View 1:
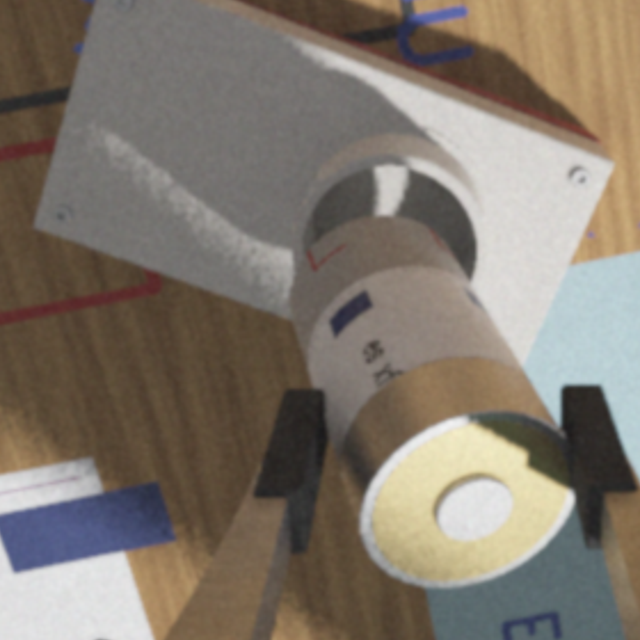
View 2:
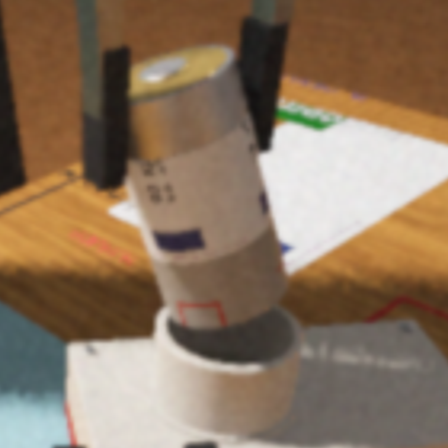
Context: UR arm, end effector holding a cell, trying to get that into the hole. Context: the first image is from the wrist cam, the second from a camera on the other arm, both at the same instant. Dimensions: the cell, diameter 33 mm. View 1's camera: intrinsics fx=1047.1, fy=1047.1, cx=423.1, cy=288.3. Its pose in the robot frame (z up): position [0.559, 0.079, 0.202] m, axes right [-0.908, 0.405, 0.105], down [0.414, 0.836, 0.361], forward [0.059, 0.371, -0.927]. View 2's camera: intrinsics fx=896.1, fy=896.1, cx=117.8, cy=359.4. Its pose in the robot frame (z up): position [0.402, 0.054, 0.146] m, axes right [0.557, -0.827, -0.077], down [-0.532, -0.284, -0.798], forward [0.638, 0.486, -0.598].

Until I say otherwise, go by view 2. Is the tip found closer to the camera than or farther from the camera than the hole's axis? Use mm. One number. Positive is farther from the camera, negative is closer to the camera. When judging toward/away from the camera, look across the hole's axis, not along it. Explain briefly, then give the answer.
View 2: tip at (227, 293), hole at (230, 327)
View 1: tip at (374, 291), hole at (390, 252)
Let g be the gap along the axis, d the offset away from view 2's camera, and s the offset to the right in view 2
s ≈ -1.8 mm
In view 2 it looks 9.0 mm out along the axis: 0.84 g + 0.54 d = 9.0
In view 1 it looks 7.8 mm out along the axis: 0.29 g + 0.79 d - 0.54 s = 7.8
Solving: g = 6.8 mm, d = 6.2 mm
So: 6.2
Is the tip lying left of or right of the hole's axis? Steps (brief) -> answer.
Tip at (227, 293), hole at (230, 327)
Gap along the axis ≈ 6.6 mm
Pushed straight in, it lands at (225, 314)
Its miss has a component of 6.7 px left
Scale that way ≈ 3.76 px/mm
Offset = 6.7 / 3.76 = 1.8 mm
So: left
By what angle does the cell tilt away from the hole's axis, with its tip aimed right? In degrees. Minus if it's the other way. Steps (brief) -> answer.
Tip at (227, 293)
50 mm back along its center line: (176, 118)
If it were straight, that would be at (251, 110)
The difference has a component of 73.3 px left
At about 4.25 px/mm, that's 73.3 / 4.25 = 17.2 mm
Its tail end leans asin(17.2 / 50) = 20° that way, so its tip points right
So: 20
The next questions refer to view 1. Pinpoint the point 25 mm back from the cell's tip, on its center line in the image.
(408, 364)
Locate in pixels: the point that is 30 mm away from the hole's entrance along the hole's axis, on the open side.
(383, 303)
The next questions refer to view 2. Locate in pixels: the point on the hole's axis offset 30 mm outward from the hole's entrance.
(243, 225)
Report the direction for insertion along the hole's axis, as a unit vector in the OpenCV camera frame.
[-0.04, 0.81, 0.58]
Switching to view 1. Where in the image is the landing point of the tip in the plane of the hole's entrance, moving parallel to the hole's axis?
(376, 280)
